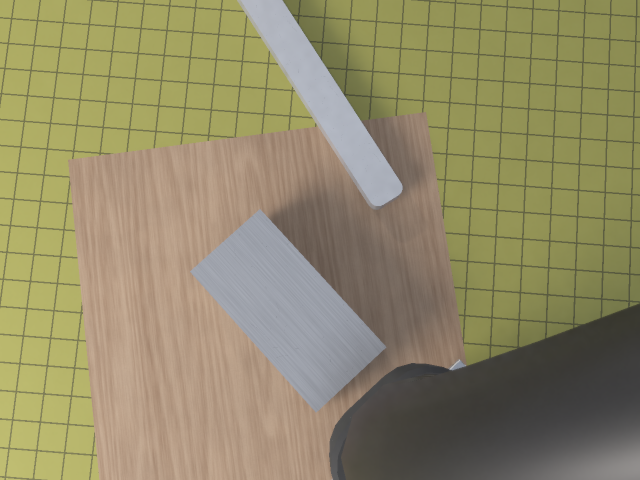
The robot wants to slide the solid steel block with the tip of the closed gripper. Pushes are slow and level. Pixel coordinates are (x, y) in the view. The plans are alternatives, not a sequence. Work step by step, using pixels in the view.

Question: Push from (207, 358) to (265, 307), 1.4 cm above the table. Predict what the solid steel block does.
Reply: Center of mass: (288, 310)
Looking along the push, its line passes 1.1 cm left of the center of mass.
Pushing on the left turns it clockwise.
Answer: It slides, and turns clockwise by about 10° (seen from above).

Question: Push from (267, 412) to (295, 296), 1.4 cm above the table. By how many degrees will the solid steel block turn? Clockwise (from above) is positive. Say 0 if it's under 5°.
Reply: Center of mass: (288, 310)
Looking along the push, its line passes 0.2 cm right of the center of mass.
The fingertip meets that side 34° from head-on, so it slides along it, and the force ends up right of the center of mass.
That turns it counterclockwise.
Answer: -8

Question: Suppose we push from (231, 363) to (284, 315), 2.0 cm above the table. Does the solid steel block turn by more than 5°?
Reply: Center of mass: (288, 310)
The line of the push goes through the center of mass.
That leaves almost no lever to turn it.
Answer: No.

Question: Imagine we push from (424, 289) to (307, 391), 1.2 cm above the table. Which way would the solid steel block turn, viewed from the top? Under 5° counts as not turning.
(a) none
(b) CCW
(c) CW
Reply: Center of mass: (288, 310)
Looking along the push, its line passes 4.6 cm left of the center of mass.
Pushing on the left turns it clockwise.
Answer: c

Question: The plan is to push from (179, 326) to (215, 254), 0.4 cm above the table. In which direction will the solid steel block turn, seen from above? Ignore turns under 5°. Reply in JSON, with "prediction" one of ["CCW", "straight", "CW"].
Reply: Center of mass: (288, 310)
Looking along the push, its line passes 6.0 cm left of the center of mass.
Pushing on the left turns it clockwise.
Answer: {"prediction": "CW"}
